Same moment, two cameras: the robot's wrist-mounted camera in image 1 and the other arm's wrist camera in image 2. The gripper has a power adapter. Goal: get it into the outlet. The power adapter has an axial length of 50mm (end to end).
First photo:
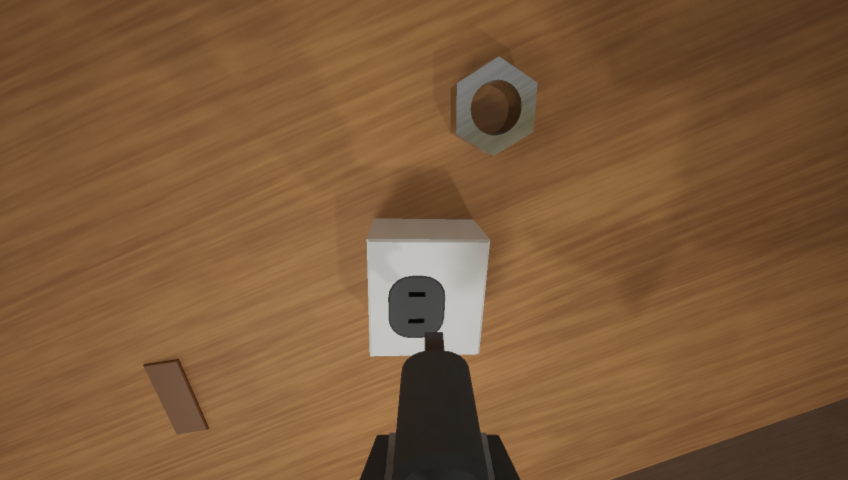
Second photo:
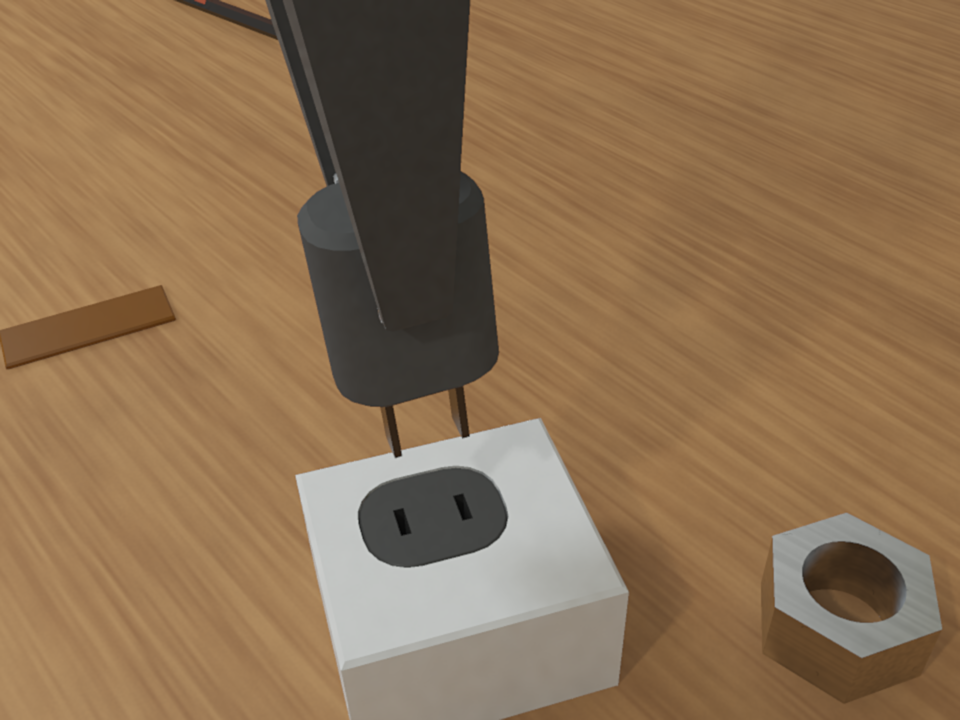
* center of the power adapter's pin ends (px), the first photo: (433, 348)
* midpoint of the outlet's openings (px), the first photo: (416, 307)
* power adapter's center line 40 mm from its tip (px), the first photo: (438, 461)
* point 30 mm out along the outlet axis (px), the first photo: (420, 353)
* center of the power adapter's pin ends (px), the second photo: (428, 438)
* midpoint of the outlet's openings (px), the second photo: (432, 514)
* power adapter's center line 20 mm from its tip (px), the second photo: (413, 351)
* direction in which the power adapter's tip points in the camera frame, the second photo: [0.09, 0.78, 0.62]
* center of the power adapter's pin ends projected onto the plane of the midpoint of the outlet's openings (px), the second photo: (435, 532)
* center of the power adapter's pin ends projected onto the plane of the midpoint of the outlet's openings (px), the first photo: (427, 309)

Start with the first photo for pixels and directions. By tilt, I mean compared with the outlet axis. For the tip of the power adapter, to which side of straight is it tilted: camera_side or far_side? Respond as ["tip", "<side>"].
["tip", "camera_side"]

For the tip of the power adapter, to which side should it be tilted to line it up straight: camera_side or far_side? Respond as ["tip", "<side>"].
["tip", "far_side"]

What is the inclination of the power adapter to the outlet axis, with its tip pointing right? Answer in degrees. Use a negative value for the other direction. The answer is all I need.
4

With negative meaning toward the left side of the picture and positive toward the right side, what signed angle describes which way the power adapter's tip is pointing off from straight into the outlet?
+4°

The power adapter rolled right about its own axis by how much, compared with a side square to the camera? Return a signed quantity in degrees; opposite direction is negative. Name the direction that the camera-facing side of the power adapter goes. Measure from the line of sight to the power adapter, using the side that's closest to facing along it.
3

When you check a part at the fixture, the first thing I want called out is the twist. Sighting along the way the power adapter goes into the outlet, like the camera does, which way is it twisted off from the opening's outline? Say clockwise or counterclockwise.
counterclockwise

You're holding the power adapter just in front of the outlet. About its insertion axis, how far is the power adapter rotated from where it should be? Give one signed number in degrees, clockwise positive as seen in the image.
-2°

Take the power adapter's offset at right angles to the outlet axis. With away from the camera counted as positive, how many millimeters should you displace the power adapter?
-1.2 mm

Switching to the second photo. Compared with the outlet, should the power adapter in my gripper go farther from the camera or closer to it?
It should go farther from the camera.

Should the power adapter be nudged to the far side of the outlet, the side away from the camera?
Yes
